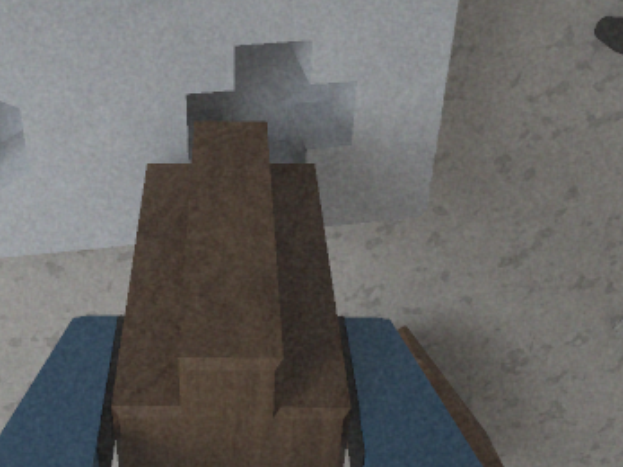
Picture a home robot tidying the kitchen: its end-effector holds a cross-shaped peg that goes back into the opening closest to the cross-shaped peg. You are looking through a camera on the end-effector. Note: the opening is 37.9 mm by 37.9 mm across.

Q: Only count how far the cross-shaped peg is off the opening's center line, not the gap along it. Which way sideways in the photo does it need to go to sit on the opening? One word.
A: right

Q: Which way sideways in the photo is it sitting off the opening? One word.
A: left

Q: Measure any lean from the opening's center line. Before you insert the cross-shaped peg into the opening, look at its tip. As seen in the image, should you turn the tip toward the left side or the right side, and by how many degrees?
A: The left side, 9 degrees

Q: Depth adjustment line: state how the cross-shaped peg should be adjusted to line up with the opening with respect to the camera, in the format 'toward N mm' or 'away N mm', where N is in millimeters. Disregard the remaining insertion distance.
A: toward 9.0 mm
